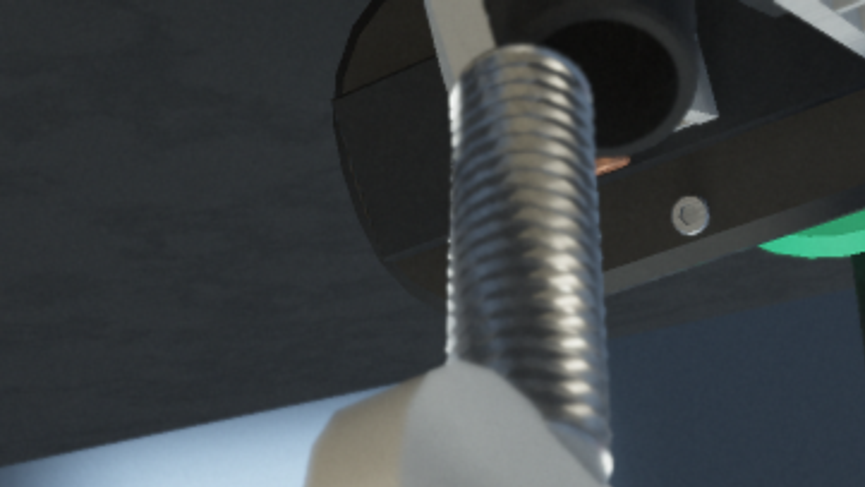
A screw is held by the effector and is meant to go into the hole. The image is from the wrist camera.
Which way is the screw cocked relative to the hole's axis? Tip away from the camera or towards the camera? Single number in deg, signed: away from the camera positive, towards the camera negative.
1

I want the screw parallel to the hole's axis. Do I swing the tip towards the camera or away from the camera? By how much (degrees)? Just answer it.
towards, 1 degree

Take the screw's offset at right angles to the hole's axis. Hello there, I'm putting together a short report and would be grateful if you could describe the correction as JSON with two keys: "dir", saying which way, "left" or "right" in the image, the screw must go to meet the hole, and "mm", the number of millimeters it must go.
{"dir": "right", "mm": 5}

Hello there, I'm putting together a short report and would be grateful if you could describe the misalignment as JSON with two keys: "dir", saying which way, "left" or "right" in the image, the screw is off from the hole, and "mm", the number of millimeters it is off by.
{"dir": "left", "mm": 5}

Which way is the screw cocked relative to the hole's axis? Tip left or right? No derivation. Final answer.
left

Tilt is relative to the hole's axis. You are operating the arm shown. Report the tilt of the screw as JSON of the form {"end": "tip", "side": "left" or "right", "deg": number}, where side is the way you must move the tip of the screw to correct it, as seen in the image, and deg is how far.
{"end": "tip", "side": "right", "deg": 2}
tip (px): x=521, y=100
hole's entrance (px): x=600, y=87
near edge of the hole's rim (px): x=603, y=19
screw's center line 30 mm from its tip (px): x=529, y=453
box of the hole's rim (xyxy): [522, 19, 679, 149]
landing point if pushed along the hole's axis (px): x=522, y=84
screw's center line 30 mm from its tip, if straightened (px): x=509, y=458
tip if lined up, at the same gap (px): x=600, y=103
